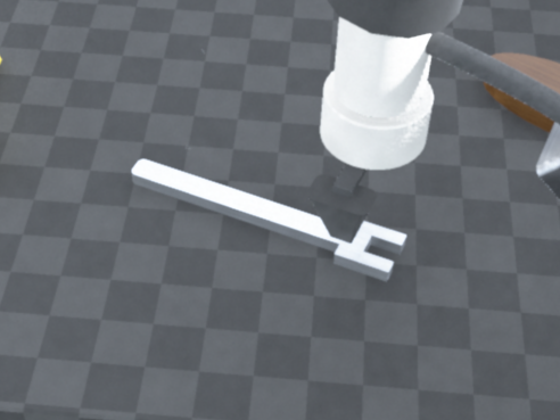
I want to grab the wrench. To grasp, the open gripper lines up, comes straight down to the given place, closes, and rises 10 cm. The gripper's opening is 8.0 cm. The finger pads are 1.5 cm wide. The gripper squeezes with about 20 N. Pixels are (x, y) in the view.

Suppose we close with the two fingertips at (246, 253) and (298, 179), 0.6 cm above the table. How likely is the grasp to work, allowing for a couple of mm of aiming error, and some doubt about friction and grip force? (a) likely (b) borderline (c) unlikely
a
